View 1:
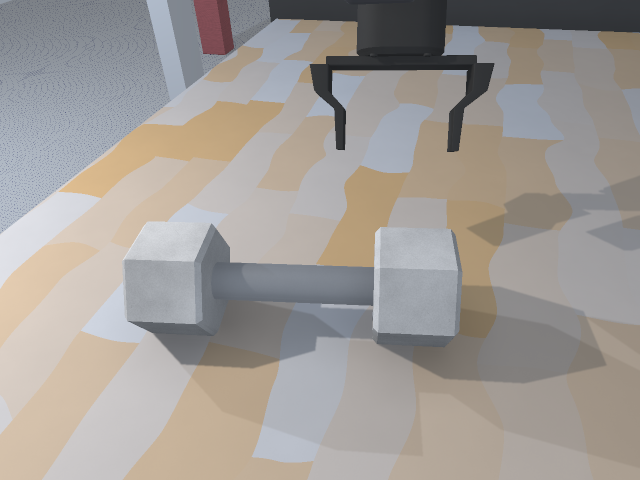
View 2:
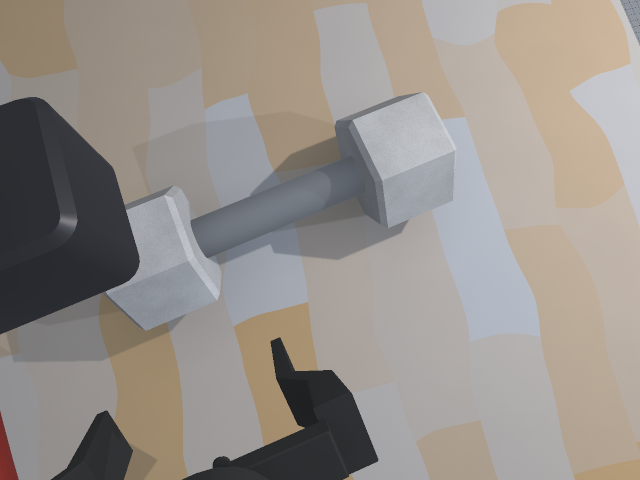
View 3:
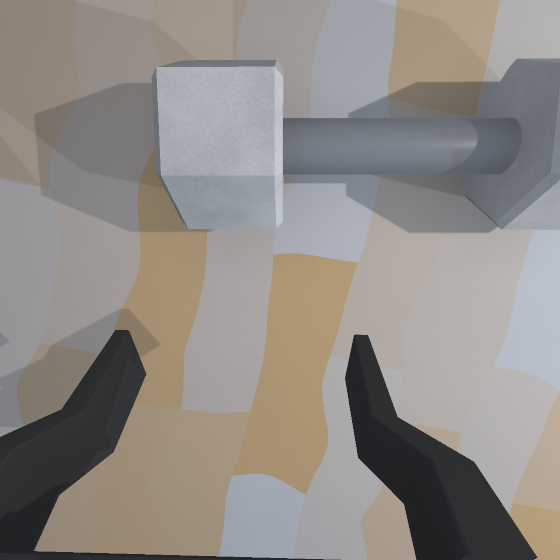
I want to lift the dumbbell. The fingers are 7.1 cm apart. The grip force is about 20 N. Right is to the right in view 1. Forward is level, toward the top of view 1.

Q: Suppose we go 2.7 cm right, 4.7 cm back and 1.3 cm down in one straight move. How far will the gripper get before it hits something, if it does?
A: All the way
